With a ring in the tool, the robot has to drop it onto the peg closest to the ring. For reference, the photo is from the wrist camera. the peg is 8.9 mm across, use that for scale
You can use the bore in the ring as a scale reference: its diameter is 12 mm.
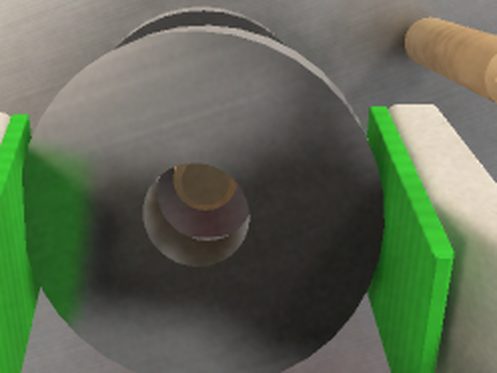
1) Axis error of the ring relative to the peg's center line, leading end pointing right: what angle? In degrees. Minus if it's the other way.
7
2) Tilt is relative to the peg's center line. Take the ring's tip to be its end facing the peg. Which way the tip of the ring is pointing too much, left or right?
It points too much to the right.
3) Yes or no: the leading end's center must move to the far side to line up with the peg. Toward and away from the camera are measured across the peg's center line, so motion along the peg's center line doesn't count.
yes
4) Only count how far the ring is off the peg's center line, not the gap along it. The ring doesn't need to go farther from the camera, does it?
Yes, it does.
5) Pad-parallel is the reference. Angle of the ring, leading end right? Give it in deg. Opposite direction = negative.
8
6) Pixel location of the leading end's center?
(205, 193)
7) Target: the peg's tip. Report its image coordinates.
(205, 181)
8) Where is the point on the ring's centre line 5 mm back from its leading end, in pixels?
(200, 204)
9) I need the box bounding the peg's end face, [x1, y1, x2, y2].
[181, 157, 230, 205]
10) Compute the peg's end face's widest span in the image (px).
49
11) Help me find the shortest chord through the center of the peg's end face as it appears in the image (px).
47
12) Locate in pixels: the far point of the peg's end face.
(207, 204)
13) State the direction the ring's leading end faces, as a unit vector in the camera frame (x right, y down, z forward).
[0.15, -0.17, 0.98]
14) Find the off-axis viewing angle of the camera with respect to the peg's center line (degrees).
16
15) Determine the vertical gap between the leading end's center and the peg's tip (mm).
10.9
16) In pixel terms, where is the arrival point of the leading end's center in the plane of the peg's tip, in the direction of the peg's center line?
(203, 170)
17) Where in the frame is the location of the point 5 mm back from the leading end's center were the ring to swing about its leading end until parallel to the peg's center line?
(205, 205)
